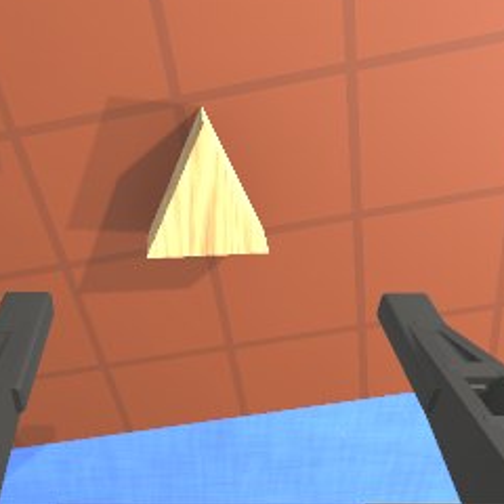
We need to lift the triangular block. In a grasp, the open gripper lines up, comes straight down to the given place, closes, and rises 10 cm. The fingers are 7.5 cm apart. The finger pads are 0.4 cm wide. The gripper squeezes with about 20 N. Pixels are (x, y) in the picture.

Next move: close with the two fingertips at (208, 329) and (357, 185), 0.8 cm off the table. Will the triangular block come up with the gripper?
No.
